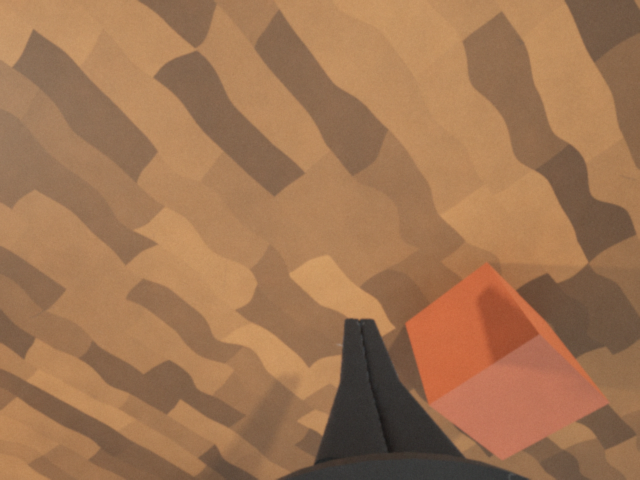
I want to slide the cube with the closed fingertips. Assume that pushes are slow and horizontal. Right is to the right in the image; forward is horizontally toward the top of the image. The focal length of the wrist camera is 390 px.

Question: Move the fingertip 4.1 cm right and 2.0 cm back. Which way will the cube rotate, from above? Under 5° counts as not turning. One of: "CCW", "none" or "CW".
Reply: none

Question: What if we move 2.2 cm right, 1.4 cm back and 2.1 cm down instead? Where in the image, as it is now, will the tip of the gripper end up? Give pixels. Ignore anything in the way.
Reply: (412, 316)

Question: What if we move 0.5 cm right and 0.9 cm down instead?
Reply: (372, 305)
